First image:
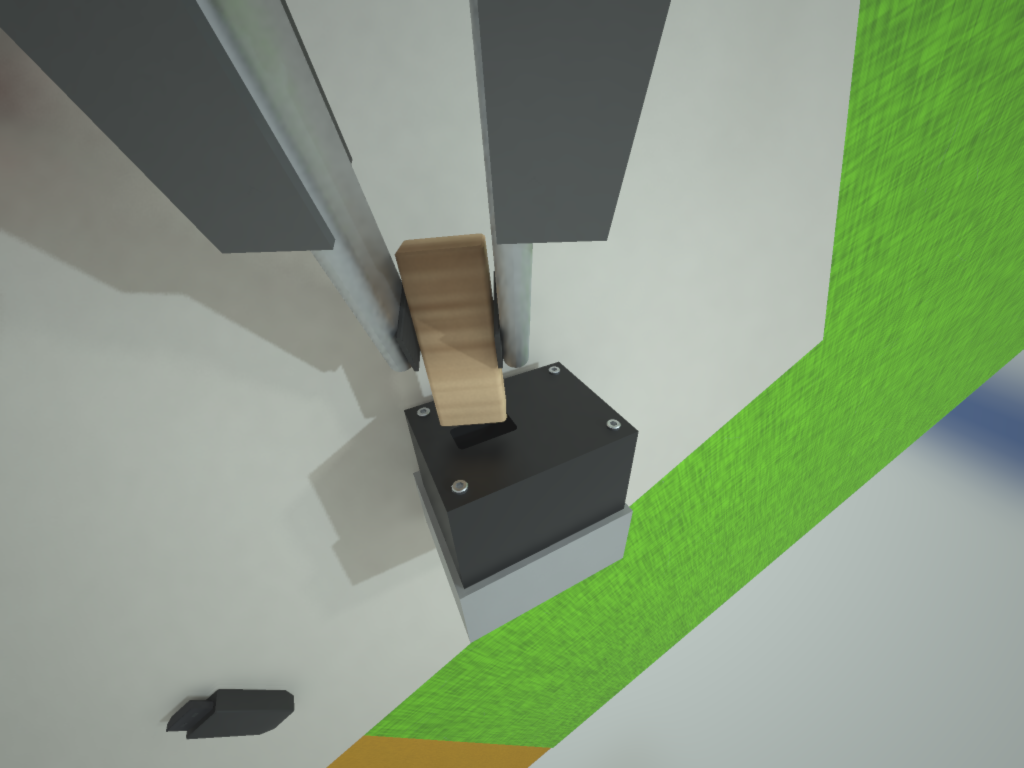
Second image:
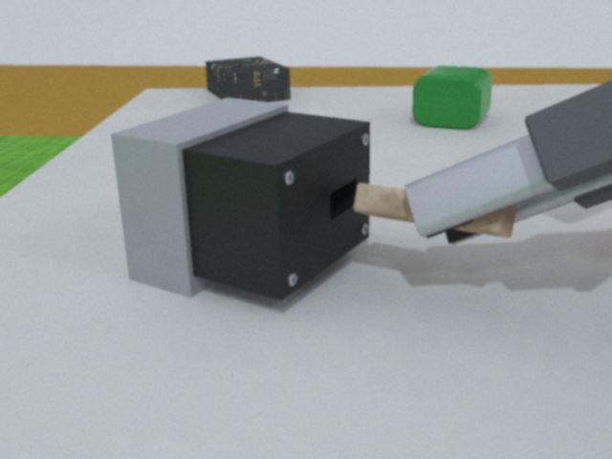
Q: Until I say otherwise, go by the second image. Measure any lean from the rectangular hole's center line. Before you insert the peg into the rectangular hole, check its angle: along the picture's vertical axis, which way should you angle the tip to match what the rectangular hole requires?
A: Up
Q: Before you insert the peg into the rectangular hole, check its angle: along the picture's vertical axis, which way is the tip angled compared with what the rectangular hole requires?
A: Down
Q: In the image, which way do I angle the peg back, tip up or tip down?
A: Tip up
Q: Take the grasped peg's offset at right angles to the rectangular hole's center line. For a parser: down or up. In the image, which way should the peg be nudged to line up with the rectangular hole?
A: down
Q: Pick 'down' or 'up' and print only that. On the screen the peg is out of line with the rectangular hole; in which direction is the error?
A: up
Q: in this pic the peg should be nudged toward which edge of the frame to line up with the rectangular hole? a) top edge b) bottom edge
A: b
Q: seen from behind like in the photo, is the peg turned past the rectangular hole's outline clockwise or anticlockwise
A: clockwise
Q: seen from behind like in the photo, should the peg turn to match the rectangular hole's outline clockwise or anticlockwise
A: anticlockwise
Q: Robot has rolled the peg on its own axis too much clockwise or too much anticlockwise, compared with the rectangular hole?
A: clockwise
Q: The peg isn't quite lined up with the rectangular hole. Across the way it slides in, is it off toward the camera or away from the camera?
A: away
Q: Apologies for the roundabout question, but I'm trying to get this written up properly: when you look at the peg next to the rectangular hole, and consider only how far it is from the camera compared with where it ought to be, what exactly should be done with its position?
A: Move it closer to the camera
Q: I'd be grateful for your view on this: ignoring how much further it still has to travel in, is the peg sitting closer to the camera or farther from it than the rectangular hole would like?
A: farther
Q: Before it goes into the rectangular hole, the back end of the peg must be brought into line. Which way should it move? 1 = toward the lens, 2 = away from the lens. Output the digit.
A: 1
